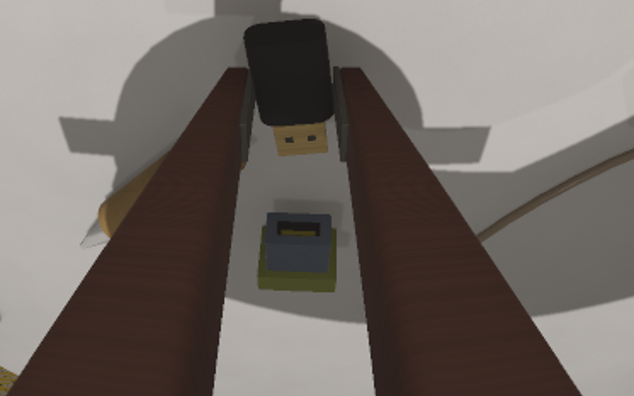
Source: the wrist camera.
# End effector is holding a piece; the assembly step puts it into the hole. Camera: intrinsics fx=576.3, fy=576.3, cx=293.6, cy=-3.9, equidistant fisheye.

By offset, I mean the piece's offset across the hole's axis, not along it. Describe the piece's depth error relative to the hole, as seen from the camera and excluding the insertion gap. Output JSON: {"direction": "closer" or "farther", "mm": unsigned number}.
{"direction": "farther", "mm": 1.1}

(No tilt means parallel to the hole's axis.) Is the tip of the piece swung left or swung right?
It's swung right.

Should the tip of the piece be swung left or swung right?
It should be swung left.

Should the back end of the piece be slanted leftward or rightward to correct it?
It should be slanted rightward.
